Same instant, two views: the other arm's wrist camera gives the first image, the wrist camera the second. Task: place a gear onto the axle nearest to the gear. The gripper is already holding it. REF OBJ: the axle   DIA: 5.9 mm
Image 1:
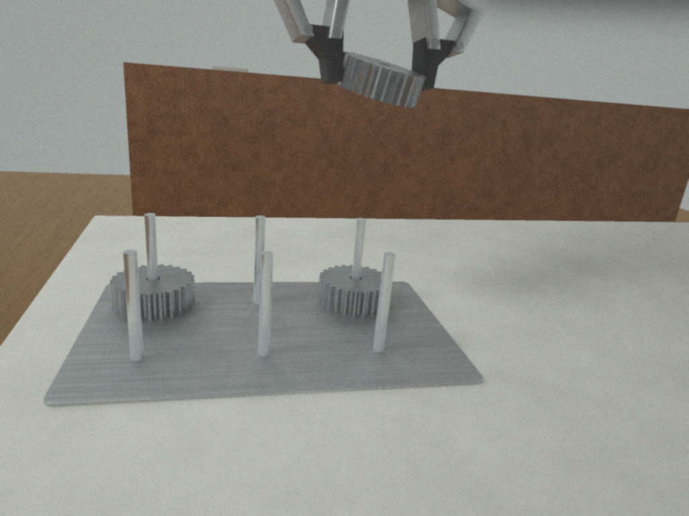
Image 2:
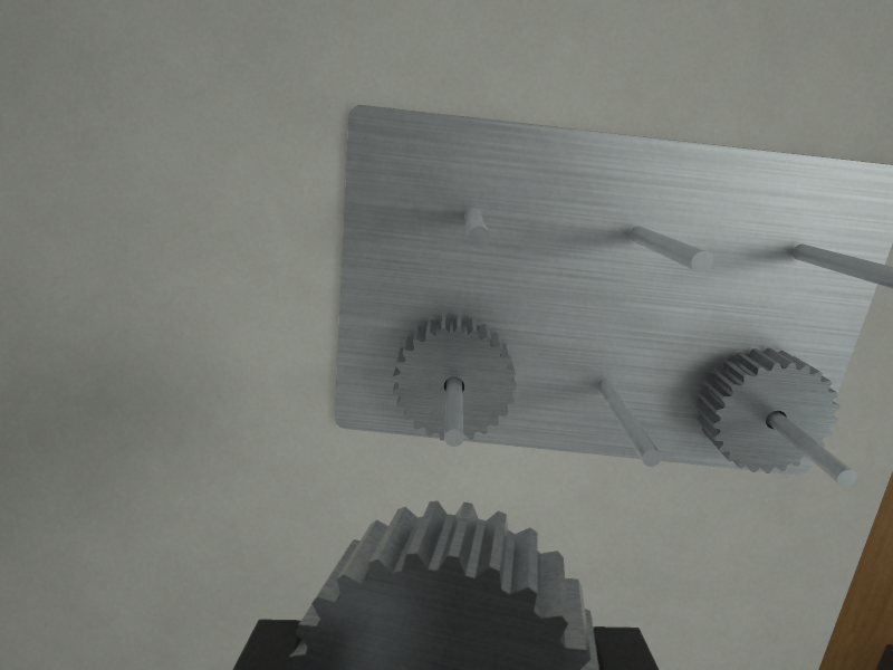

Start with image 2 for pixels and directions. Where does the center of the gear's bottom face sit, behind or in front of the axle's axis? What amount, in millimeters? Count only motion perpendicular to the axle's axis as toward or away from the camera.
4.3 mm in front
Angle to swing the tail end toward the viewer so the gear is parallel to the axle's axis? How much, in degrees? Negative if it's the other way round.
-9
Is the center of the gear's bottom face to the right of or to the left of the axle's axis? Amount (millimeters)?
0.5 mm right
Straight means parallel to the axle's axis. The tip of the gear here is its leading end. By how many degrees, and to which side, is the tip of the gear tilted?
9° to the right
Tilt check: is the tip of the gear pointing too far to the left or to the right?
right
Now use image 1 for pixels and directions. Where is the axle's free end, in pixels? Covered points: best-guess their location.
(361, 219)
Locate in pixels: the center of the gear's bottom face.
(375, 94)
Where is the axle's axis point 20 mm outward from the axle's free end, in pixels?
(364, 187)
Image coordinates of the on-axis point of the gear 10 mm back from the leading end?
(381, 75)
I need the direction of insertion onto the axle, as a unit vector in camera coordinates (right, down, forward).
[-0.08, 0.94, 0.34]
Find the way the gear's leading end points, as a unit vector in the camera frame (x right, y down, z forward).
[-0.27, 0.86, 0.43]
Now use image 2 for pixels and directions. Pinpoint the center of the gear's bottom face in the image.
(455, 627)
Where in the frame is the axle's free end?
(453, 438)
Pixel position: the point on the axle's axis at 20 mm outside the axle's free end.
(453, 474)
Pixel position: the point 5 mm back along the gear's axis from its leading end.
(450, 647)
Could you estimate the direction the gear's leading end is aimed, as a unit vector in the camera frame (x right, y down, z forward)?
[0.17, -0.15, 0.97]
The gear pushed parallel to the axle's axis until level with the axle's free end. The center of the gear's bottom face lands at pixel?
(455, 425)
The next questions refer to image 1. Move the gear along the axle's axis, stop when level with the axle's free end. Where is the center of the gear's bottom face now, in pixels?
(363, 221)
